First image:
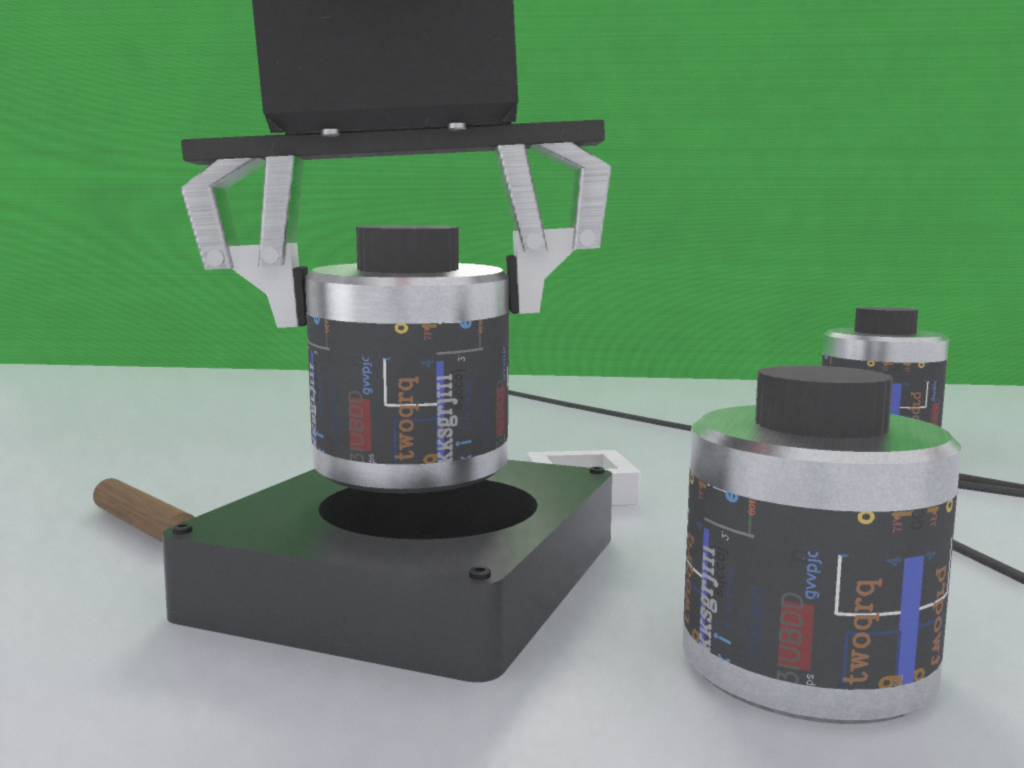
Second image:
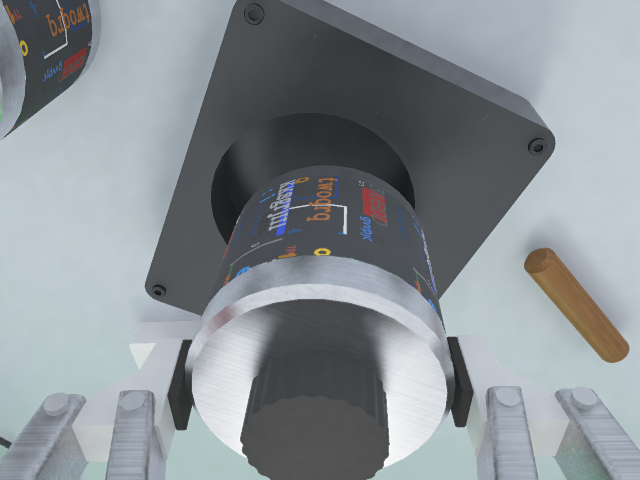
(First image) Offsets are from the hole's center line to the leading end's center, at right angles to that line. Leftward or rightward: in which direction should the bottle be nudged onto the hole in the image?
Rightward

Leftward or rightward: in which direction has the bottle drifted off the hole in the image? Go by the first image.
Leftward

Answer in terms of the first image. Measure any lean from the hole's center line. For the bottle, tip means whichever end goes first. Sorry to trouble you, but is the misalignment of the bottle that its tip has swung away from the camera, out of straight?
Yes

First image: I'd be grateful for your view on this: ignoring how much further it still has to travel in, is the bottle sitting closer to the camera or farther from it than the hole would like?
farther

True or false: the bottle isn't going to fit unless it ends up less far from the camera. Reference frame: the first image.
True
